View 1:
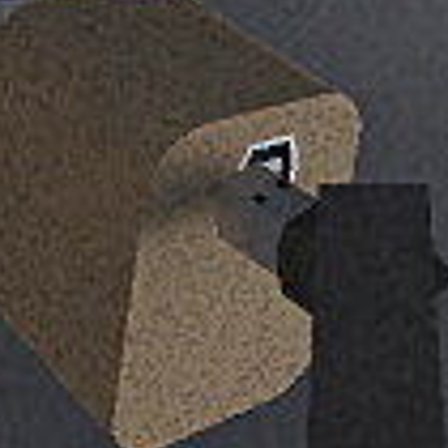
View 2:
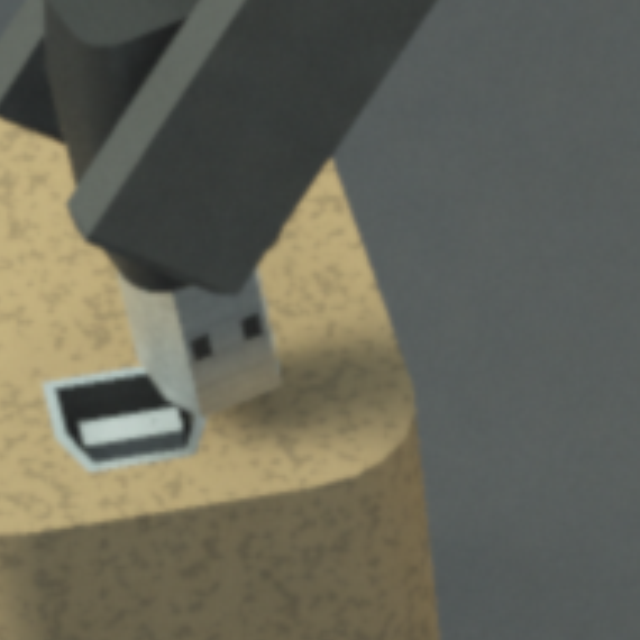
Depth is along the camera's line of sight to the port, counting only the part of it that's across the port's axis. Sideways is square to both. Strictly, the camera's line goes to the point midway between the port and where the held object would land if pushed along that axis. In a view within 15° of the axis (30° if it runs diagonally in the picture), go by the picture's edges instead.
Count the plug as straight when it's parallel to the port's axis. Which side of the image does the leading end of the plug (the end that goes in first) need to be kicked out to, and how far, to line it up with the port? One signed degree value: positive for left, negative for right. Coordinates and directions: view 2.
5°

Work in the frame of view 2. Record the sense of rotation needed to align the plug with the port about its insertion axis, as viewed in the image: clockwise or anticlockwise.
clockwise

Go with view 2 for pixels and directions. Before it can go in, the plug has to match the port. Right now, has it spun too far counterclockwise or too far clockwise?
counterclockwise

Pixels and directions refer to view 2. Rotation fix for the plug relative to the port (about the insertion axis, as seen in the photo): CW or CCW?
CW

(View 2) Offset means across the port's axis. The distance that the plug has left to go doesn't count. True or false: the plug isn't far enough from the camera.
False

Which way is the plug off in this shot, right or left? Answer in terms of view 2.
It's off to the right.

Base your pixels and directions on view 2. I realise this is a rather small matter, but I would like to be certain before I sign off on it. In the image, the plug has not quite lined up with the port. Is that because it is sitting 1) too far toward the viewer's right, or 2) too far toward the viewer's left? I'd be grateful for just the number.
1
